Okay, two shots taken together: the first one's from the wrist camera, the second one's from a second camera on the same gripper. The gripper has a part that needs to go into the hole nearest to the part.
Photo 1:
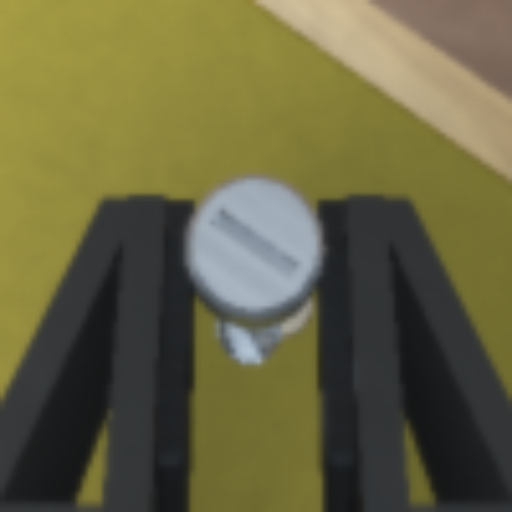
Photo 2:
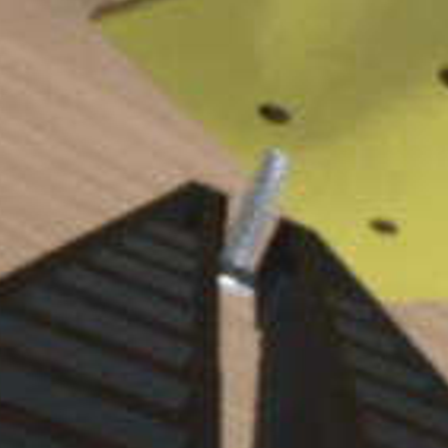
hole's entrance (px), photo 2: (274, 114)
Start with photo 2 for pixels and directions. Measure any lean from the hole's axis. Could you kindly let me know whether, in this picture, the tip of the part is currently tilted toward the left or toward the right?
The tip is tilted toward the right.
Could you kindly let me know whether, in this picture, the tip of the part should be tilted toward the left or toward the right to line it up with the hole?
The tip should be tilted toward the left.
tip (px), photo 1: (249, 330)
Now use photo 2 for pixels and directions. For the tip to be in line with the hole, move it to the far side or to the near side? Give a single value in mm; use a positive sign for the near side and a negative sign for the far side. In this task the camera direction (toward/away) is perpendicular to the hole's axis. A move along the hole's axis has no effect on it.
-1
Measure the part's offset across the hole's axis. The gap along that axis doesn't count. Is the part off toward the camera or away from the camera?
toward the camera
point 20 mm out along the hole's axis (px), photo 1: (290, 304)
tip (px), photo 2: (276, 155)
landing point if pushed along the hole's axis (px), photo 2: (291, 114)
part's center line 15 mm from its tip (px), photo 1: (253, 262)
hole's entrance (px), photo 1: (278, 297)
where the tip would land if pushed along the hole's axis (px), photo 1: (247, 326)
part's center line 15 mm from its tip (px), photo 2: (234, 258)
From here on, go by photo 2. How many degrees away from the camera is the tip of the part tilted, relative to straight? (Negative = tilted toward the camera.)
-15°
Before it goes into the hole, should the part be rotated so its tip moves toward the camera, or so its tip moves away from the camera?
It should be rotated so its tip moves away from the camera.
